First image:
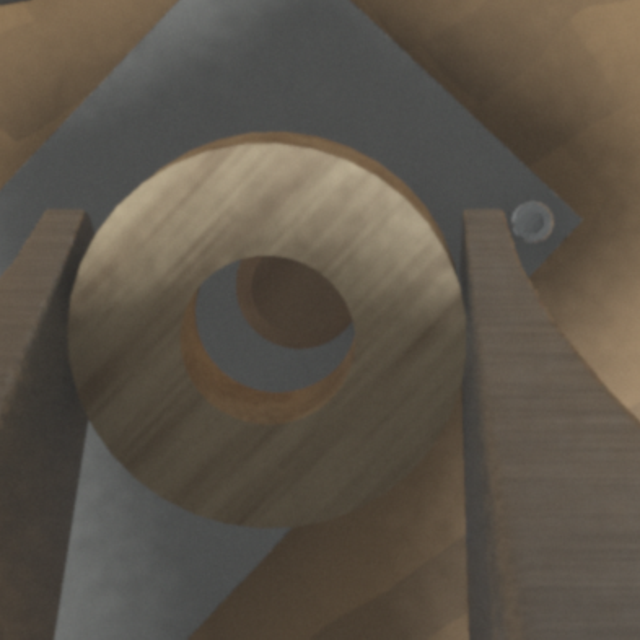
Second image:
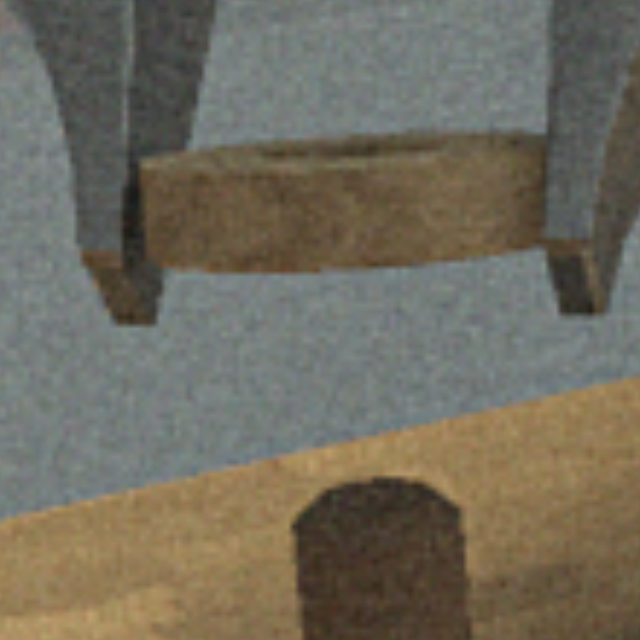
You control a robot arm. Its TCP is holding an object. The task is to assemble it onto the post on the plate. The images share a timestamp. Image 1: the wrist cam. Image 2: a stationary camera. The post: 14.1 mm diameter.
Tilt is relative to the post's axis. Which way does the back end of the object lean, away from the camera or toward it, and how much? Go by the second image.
Away from the camera, 8 degrees.
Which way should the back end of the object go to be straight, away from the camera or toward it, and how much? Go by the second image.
Toward the camera, 8 degrees.
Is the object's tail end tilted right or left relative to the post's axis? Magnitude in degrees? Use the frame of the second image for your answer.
1° right
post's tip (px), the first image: (297, 287)
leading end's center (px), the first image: (276, 314)
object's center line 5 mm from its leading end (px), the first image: (271, 331)
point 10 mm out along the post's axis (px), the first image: (289, 299)
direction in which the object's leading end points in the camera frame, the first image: [-0.01, -0.15, 0.99]
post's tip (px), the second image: (375, 497)
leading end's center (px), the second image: (354, 246)
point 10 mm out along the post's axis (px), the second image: (365, 381)
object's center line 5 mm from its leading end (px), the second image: (351, 184)
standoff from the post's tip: 21 mm
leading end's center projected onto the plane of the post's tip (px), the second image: (374, 498)
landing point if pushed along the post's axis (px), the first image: (297, 286)
